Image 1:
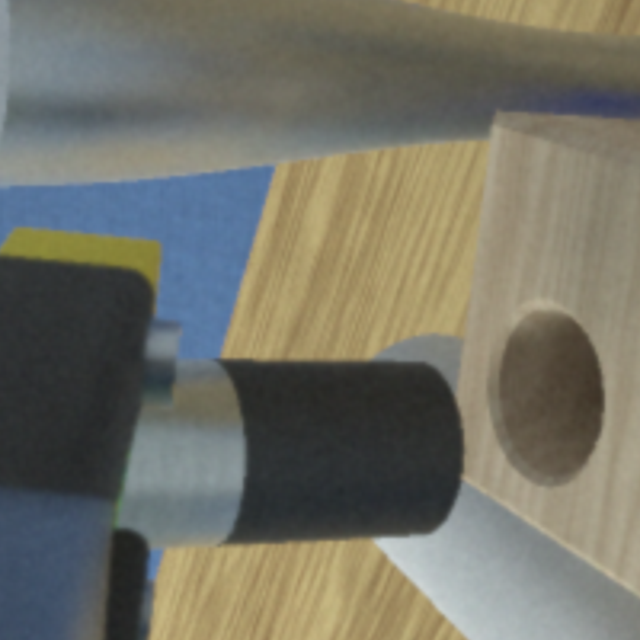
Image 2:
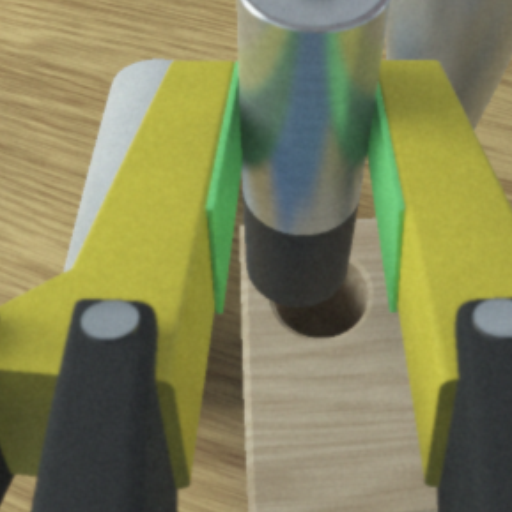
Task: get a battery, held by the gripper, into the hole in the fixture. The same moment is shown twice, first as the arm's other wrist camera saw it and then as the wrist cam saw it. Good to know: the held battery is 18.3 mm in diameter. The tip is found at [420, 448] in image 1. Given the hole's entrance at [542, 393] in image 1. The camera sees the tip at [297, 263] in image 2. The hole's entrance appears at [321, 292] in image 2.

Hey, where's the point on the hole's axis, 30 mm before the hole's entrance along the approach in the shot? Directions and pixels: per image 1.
[305, 413]

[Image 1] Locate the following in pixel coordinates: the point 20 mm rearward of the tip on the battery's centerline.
[245, 452]

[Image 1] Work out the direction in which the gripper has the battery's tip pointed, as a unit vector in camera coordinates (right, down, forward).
[0.91, -0.02, 0.41]

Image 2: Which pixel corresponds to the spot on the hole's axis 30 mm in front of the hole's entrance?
[323, 219]

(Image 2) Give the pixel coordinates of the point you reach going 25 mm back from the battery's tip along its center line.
[302, 181]

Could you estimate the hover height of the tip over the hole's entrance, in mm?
16.3

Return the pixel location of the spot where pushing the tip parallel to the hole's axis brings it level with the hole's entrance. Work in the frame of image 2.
[298, 299]

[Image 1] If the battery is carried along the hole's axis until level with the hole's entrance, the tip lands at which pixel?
[542, 436]

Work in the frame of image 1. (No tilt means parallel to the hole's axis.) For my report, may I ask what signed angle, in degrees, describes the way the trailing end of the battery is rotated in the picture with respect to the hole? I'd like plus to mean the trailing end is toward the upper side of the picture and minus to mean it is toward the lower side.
+4°

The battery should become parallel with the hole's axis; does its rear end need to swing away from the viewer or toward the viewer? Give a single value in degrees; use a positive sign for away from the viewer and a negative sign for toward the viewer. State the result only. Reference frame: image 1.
-3

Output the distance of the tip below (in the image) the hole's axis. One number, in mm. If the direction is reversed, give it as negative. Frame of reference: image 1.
4.7

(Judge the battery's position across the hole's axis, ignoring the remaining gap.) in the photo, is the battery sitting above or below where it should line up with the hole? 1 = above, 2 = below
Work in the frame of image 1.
2

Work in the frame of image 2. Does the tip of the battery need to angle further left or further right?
Further right

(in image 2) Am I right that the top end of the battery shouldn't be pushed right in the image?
Yes
